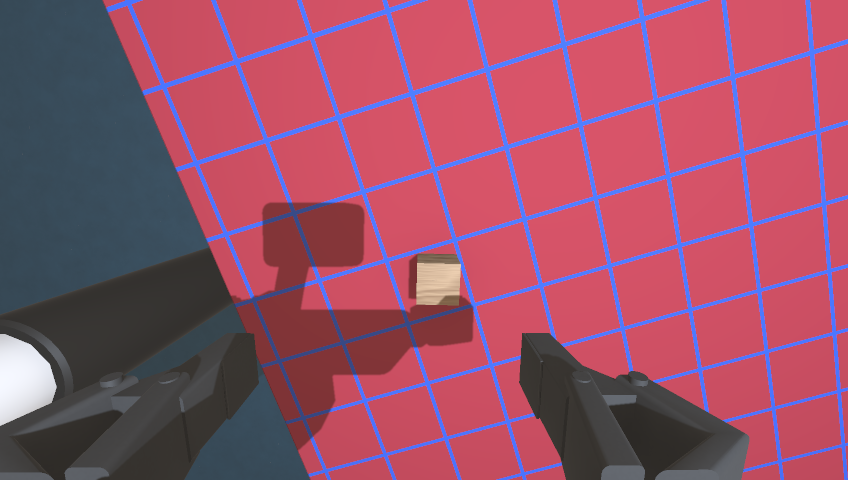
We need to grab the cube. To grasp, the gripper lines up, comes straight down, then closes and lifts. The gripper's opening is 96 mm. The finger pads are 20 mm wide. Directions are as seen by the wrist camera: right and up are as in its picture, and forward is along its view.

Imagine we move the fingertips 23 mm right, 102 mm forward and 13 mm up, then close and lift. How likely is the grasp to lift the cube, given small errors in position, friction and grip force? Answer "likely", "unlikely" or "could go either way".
could go either way

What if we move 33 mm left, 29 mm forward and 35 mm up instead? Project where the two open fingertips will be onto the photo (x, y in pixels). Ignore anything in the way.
(216, 258) and (429, 258)

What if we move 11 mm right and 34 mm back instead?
(234, 404) and (599, 403)

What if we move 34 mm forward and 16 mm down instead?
(293, 366) and (499, 366)

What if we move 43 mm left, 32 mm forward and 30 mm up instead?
(198, 268) and (407, 268)

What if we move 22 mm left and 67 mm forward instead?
(278, 316) and (447, 316)

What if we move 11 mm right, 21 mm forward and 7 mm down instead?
(307, 358) and (532, 358)

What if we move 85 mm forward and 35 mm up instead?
(326, 253) and (480, 253)

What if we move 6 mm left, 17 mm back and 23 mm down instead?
(210, 451) and (518, 450)
